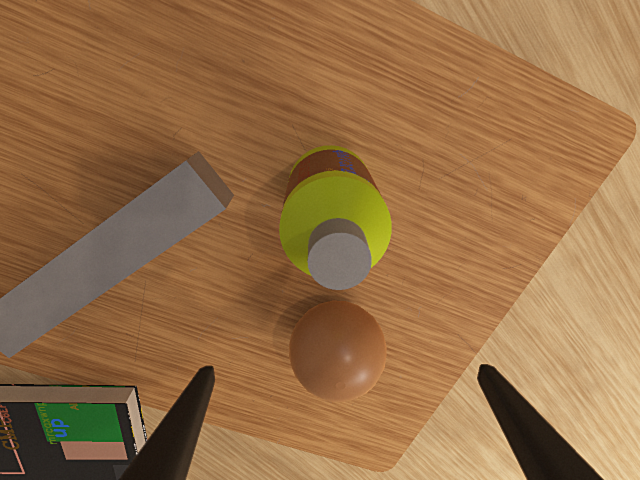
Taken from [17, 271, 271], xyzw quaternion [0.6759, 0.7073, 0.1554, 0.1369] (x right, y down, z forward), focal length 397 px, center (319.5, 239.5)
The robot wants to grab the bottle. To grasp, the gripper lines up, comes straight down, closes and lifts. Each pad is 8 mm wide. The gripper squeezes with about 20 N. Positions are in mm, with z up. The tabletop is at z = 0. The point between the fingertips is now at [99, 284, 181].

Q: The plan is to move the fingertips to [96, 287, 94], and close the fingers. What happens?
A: It's held firmly, and lifts cleanly.
